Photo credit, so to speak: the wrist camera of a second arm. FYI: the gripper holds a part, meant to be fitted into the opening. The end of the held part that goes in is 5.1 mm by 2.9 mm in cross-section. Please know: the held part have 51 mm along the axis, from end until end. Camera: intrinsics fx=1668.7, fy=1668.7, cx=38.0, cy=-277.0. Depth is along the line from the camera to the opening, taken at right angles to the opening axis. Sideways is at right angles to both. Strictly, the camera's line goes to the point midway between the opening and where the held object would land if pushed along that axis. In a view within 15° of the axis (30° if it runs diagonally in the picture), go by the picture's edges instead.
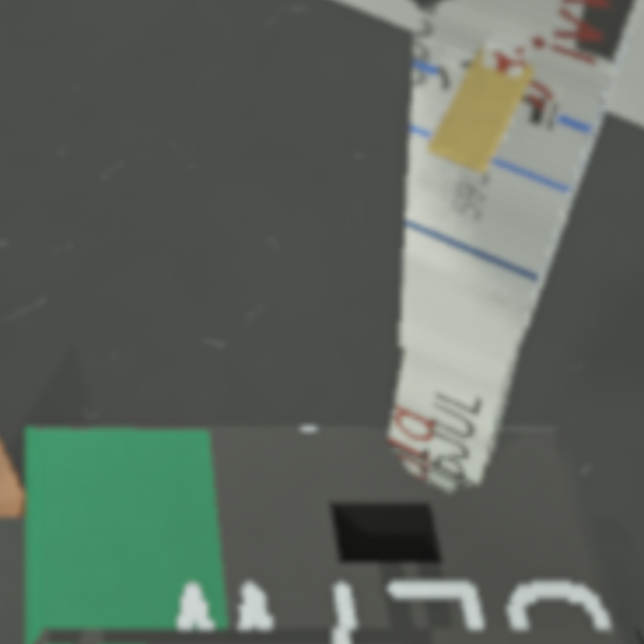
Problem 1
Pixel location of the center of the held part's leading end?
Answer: (435, 474)
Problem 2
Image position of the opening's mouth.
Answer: (385, 532)
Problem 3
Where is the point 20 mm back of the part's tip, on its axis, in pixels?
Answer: (486, 233)
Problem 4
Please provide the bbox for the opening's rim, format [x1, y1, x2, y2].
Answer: [329, 502, 443, 562]
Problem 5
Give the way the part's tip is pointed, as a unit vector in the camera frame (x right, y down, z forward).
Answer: [0.00, 0.85, 0.53]
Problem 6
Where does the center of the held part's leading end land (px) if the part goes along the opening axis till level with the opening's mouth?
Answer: (428, 509)
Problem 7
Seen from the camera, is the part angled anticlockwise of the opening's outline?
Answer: No
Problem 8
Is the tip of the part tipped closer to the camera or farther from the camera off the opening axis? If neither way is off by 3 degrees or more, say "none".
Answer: none
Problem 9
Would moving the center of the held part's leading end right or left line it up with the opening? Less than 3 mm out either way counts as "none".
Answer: none
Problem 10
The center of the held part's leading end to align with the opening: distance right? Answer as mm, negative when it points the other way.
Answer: -2.1
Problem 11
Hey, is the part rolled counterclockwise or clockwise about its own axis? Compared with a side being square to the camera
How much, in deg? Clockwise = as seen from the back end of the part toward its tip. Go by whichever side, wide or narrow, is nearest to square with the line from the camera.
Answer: 9 degrees clockwise
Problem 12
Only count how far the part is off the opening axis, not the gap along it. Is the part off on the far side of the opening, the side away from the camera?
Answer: Yes
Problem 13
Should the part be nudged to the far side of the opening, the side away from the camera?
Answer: No
